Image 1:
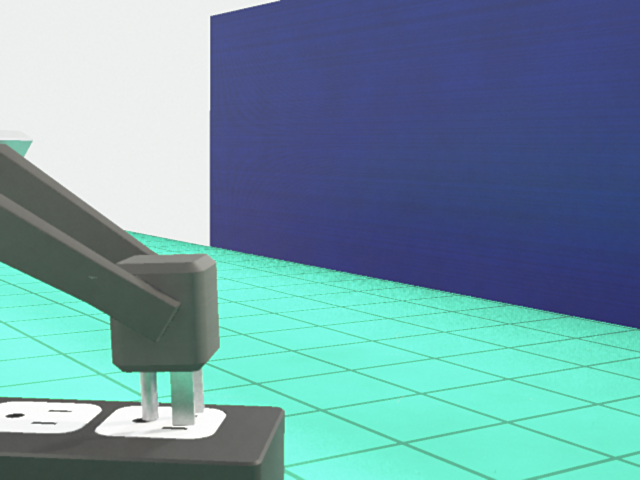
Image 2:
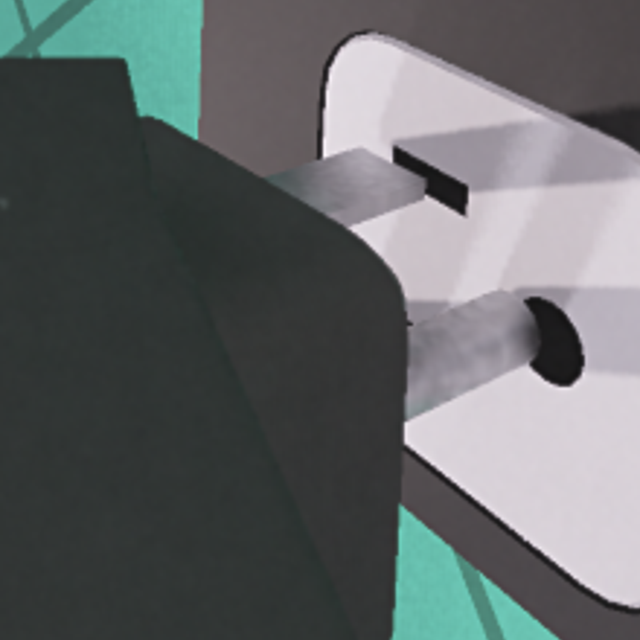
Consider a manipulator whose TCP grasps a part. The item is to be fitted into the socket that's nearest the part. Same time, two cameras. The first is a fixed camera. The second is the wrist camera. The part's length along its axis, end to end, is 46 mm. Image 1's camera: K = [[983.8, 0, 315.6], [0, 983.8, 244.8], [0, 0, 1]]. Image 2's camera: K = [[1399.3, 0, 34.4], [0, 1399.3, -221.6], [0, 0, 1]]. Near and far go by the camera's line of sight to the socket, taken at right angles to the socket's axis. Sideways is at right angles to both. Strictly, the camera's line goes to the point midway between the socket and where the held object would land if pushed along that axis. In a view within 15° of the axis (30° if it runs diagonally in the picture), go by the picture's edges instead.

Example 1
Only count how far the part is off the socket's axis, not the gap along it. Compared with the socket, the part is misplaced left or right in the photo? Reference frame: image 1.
Right

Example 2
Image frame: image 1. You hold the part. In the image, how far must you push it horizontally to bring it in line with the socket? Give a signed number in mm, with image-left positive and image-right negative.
+2 mm

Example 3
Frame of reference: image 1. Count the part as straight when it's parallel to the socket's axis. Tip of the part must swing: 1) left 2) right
1
